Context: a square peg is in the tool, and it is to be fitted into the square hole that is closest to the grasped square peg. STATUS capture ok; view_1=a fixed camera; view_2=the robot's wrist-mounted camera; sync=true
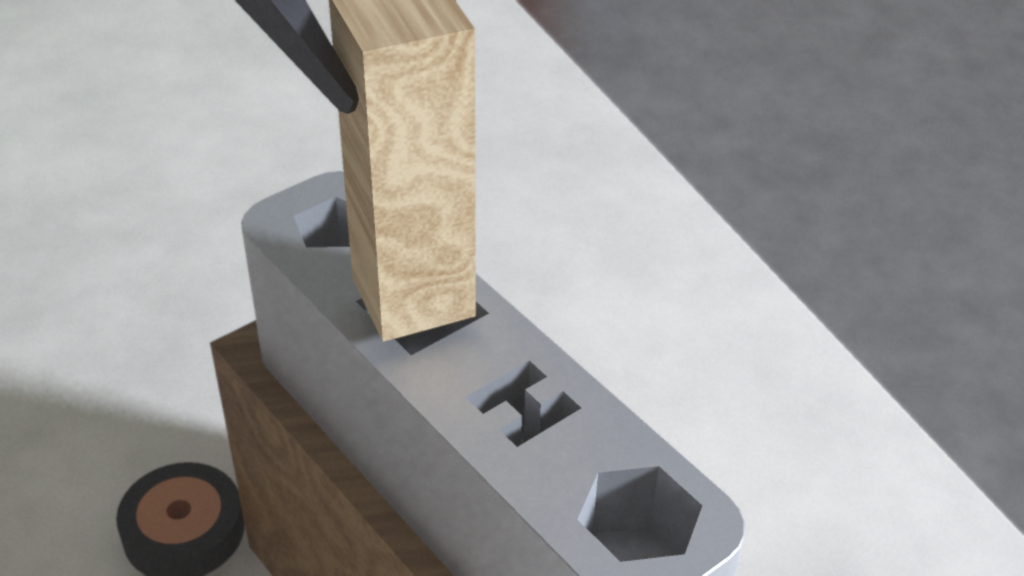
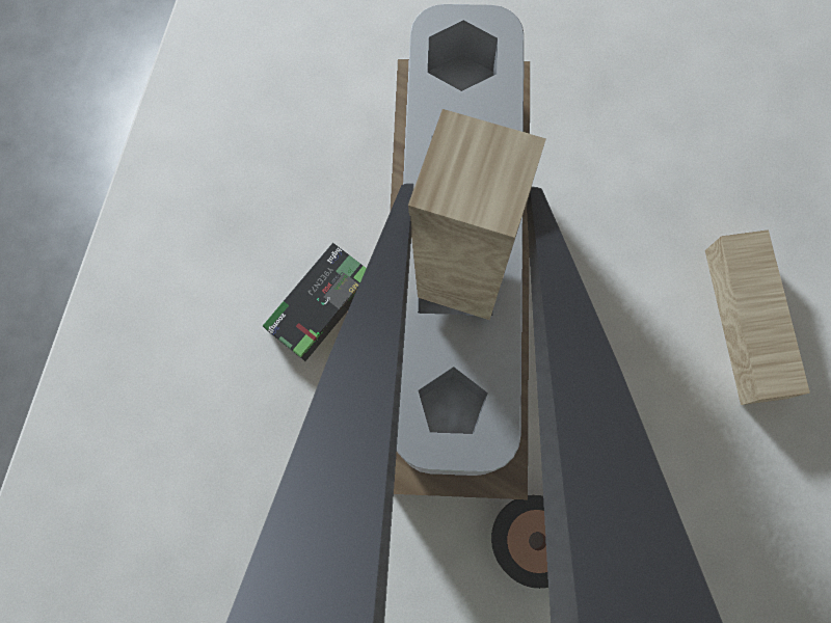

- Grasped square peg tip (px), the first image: [413, 297]
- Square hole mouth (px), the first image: [422, 307]
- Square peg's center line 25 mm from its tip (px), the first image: [409, 214]
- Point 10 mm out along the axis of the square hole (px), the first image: [421, 276]
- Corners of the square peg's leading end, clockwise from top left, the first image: [352, 278], [441, 255], [475, 316], [382, 341]
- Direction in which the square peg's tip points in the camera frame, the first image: [-0.02, 0.73, 0.69]
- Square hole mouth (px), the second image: [456, 278]
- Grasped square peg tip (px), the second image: [464, 274]
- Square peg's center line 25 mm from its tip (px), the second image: [468, 248]
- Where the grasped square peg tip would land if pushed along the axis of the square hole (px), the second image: [464, 278]
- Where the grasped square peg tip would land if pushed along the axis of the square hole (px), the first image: [414, 311]

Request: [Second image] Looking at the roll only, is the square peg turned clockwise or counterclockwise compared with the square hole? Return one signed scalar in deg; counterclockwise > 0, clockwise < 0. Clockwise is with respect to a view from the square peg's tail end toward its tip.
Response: -16

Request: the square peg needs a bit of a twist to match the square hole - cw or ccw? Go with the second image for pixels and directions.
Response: ccw

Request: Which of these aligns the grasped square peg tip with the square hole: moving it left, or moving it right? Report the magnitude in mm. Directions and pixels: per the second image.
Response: 2 mm left

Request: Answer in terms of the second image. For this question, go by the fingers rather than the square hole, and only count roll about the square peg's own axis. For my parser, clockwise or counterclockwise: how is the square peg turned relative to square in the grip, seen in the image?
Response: clockwise

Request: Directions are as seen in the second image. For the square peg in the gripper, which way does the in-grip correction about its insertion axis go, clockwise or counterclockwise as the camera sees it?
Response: counterclockwise

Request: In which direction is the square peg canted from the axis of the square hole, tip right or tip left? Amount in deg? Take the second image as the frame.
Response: 0°

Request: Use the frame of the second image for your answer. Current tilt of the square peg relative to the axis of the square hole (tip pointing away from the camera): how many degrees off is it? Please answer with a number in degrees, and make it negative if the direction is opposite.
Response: 0

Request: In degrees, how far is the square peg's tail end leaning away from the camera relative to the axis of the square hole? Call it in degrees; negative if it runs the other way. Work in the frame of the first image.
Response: 0
